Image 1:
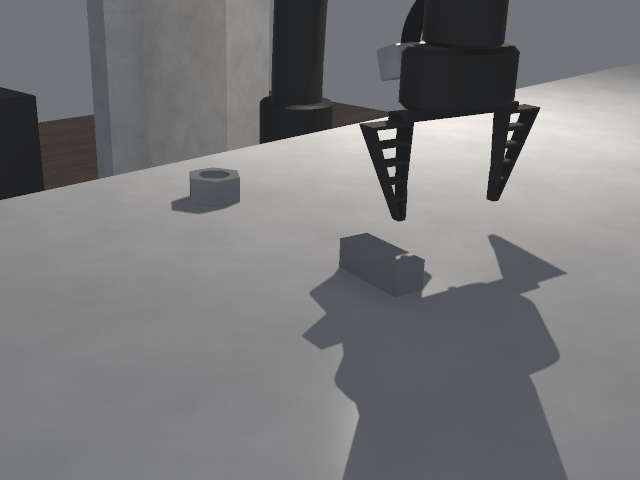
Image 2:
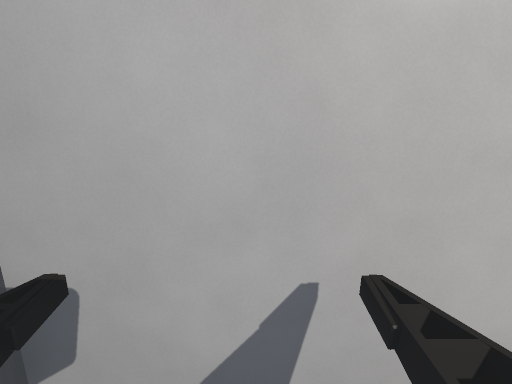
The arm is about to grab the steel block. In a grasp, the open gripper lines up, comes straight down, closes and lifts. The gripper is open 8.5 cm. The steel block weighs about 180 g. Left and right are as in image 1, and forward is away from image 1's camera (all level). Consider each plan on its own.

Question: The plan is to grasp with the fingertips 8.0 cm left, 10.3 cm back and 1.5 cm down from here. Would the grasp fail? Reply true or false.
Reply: true

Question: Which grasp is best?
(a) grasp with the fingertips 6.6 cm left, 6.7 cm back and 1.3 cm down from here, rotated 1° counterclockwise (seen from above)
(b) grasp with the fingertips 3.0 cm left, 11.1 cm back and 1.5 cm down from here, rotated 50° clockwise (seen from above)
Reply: (a)

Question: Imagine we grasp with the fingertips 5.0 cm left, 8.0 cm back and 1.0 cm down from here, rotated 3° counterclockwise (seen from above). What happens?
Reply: It's held firmly, and lifts cleanly.
